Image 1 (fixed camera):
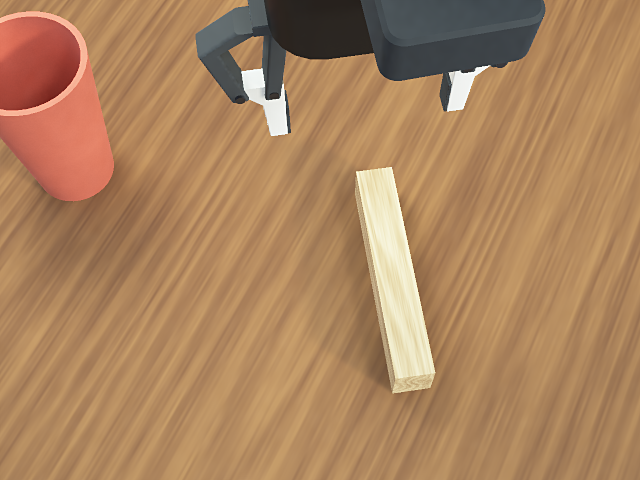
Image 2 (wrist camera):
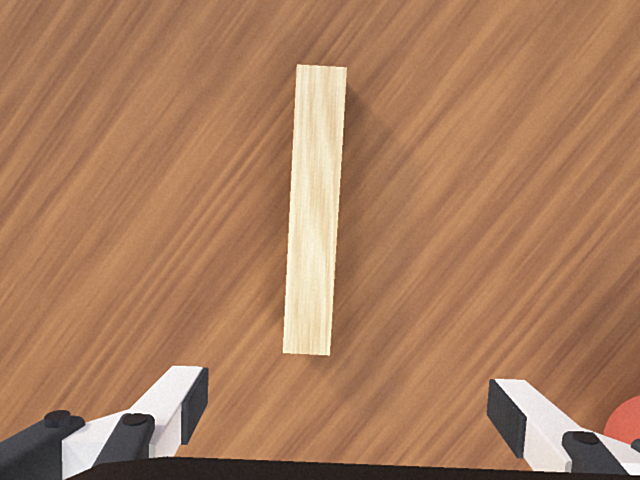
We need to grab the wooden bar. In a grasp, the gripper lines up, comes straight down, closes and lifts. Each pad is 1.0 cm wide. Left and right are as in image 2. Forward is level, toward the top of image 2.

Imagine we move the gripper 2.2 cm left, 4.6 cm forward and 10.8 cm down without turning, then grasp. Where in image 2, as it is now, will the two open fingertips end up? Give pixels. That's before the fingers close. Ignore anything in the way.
(208, 197) and (368, 203)

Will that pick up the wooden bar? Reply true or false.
true
